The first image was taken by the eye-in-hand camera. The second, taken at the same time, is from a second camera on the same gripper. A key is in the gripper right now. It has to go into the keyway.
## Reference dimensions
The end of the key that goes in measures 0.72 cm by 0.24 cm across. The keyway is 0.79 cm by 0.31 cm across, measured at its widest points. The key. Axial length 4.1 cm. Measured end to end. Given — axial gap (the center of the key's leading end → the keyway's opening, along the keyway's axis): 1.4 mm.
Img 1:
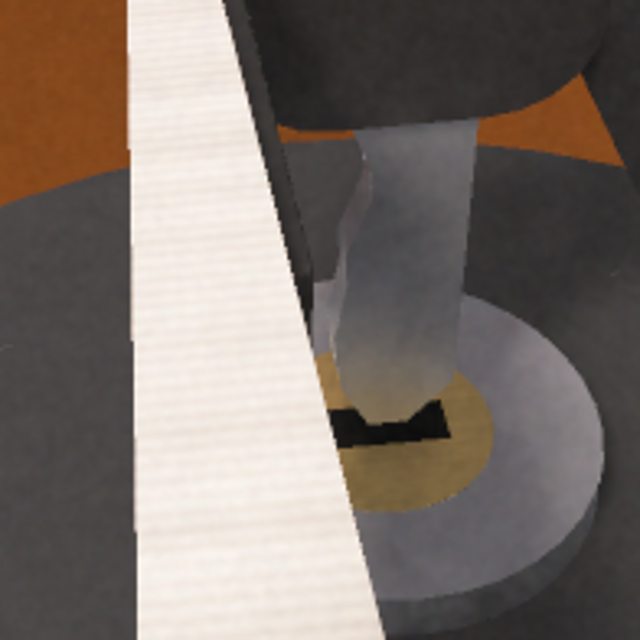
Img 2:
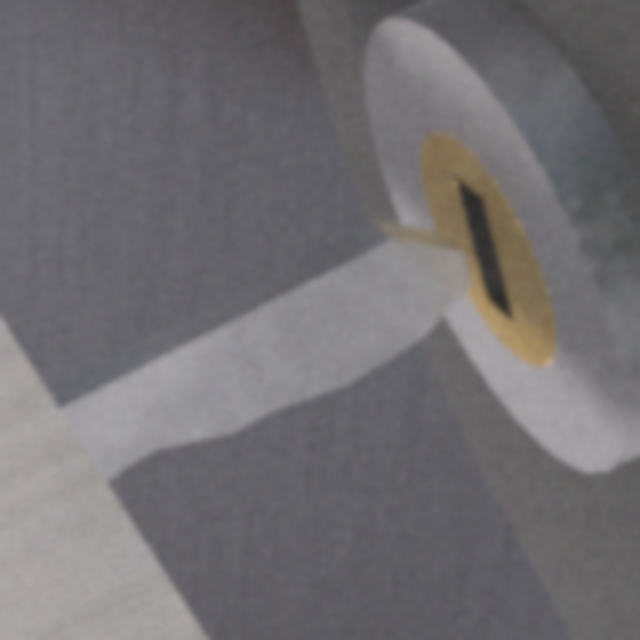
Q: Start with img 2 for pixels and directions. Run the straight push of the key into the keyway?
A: Yes. It's lined up and straight, so push it straight in.
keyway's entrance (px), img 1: (377, 425)
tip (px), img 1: (383, 407)
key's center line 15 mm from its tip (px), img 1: (395, 213)
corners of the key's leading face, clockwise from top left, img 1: (361, 394), (398, 390), (406, 420), (368, 424)
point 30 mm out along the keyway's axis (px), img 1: (401, 4)
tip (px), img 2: (457, 258)
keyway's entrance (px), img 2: (486, 250)
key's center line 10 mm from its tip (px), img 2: (269, 352)
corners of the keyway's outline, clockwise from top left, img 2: (455, 174), (484, 198), (516, 324), (487, 299)
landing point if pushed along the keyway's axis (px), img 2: (483, 245)
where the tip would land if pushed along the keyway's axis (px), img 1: (382, 423)
